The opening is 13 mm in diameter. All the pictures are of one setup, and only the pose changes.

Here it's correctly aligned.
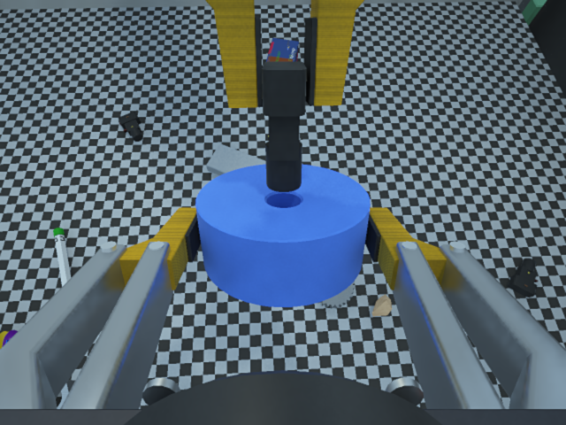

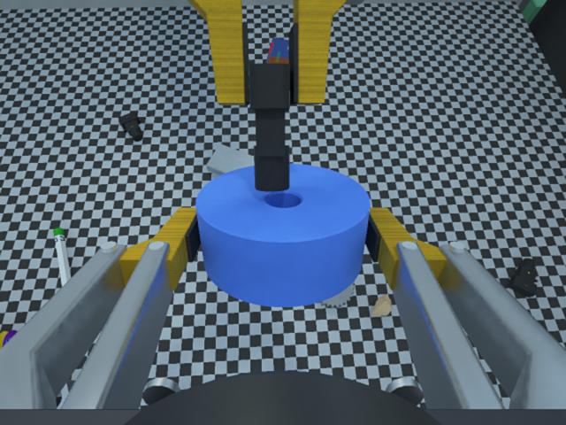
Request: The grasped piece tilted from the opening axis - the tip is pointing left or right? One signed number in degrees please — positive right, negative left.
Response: 0
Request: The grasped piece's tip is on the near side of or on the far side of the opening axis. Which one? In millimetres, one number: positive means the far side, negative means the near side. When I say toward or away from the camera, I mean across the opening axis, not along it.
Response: -1
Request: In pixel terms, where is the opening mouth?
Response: (283, 198)

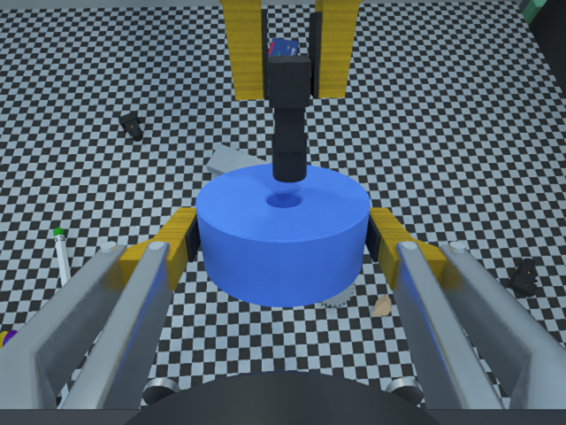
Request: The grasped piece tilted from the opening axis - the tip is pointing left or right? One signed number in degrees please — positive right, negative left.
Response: 1
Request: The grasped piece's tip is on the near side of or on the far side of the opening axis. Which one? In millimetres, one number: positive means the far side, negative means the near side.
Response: 5
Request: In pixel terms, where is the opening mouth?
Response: (283, 198)

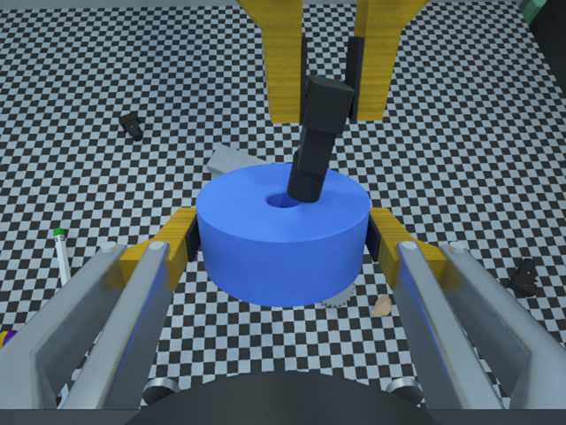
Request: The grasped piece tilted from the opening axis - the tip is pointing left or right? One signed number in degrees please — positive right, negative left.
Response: -11
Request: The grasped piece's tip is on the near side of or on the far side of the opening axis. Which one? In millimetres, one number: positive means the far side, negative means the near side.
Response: 1
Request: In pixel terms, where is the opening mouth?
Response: (283, 198)
